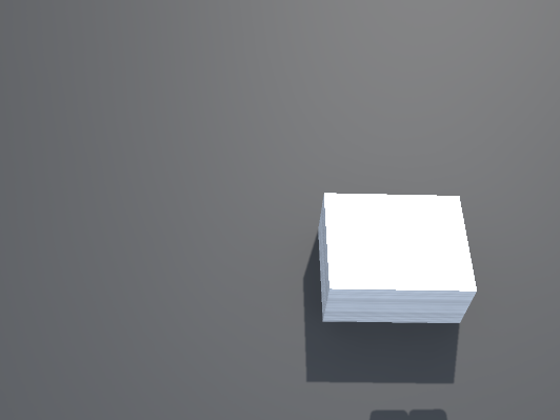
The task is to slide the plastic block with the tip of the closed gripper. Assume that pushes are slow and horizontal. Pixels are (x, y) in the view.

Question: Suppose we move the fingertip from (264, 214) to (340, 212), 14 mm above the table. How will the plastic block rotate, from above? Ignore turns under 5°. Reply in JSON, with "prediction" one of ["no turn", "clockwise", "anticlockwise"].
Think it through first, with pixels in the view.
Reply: In the view, it goes mostly right.
The center of mass is at (391, 258). Projected to the push's height, it's at (392, 254).
The push's line passes above the center of mass.
Pushing right, above the center of mass, turns it clockwise.
Answer: {"prediction": "clockwise"}
